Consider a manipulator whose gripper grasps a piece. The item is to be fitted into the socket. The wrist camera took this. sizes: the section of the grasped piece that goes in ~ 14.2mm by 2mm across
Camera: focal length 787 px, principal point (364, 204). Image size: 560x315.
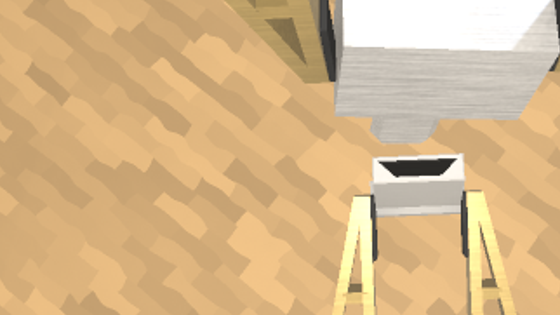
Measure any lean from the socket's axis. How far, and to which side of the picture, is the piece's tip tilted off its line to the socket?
8.4° to the left

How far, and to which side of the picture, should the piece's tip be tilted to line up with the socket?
8.4° to the right

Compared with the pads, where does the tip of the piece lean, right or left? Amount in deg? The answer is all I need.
Left, 8.4°

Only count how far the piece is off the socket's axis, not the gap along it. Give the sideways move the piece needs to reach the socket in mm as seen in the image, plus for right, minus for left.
+4.0 mm

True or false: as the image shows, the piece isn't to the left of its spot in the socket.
False

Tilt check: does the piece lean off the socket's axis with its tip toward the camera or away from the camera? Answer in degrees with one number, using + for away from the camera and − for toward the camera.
-0.7

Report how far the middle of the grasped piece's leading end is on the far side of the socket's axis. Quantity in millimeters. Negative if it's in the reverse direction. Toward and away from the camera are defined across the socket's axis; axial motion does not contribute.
-2.3

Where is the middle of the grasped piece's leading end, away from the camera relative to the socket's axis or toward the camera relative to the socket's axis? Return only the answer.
Toward

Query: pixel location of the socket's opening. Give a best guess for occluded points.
(418, 167)

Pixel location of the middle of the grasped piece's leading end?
(400, 140)

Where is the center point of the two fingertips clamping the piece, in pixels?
(440, 58)

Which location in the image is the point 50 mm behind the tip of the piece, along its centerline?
(443, 11)

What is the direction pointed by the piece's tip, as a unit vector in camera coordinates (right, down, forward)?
[-0.09, 0.33, 0.94]

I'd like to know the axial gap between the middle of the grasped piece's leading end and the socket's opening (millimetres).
22.4 mm

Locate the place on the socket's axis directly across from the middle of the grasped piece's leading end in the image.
(419, 130)

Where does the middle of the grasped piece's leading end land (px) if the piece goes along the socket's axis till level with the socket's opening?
(401, 176)
